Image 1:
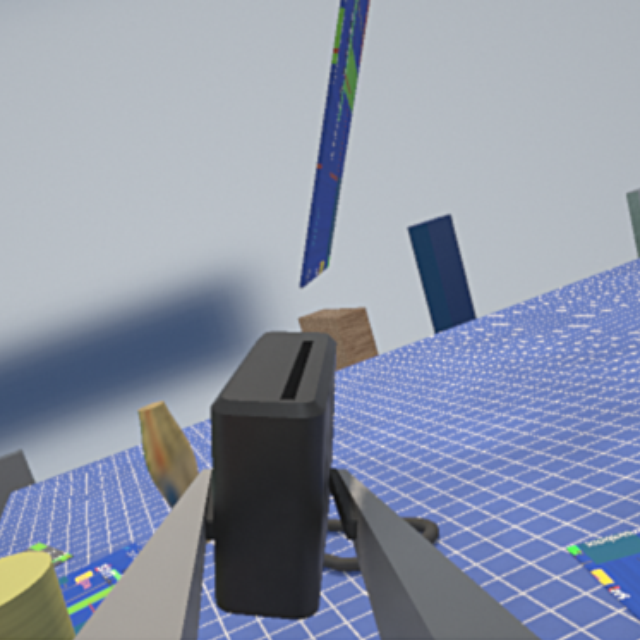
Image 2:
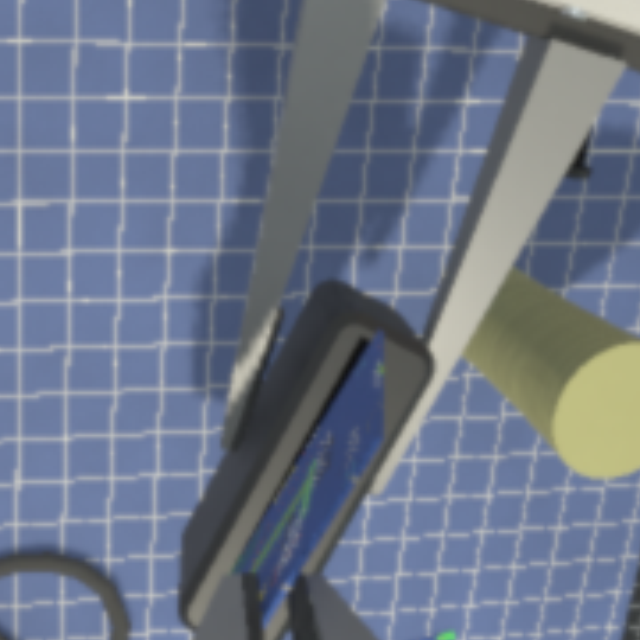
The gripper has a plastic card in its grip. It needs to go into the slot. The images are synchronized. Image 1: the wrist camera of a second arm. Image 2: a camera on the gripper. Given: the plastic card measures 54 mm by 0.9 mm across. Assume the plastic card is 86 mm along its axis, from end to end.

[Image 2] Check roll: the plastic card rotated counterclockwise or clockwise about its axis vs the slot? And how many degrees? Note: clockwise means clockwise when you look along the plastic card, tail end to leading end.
2° clockwise
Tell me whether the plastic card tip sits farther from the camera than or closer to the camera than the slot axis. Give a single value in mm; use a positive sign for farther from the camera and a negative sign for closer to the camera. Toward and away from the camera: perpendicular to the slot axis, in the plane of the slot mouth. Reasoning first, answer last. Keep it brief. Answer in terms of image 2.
Image 2: leading end at (302, 458), slot at (298, 463)
Image 1: leading end at (316, 276), slot at (299, 365)
Let g be the gap along the axis, d the offset away from image 2's camera, and s the offset to the right in image 2
s ≈ 1.1 mm
In image 2 it looks -0.7 mm out along the axis: 0.28 g + 0.96 d - 0.01 s = -0.7
In image 1 it looks 19.1 mm out along the axis: 0.97 g + 0.19 d - 0.15 s = 19.1
Solving: g = 21.2 mm, d = -6.9 mm
Final answer: -6.9
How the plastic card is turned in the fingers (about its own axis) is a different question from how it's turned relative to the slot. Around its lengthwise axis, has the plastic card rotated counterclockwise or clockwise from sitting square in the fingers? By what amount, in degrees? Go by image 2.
29° clockwise
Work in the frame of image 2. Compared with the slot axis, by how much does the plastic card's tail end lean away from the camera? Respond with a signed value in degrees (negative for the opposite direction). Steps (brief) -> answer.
Leading end at (302, 458)
50 mm back along its center line: (283, 539)
If it were straight, that would be at (326, 549)
The difference has a component of 19.4 px closer to the camera
At about 6.52 px/mm, that's 19.4 / 6.52 = 3.0 mm
Its tail end leans asin(3.0 / 50) = 3° that way, so its leading end points farther from the camera
Final answer: -3
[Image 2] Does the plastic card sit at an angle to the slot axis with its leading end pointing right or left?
Right
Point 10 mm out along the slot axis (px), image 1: (300, 322)
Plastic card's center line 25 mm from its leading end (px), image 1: (335, 151)
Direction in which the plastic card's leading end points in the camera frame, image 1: [-0.12, 0.95, 0.30]
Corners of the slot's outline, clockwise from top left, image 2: (360, 335), (374, 342), (238, 586), (225, 579)
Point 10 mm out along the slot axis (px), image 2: (301, 478)
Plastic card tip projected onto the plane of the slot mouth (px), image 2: (295, 430)
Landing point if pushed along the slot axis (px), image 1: (313, 372)
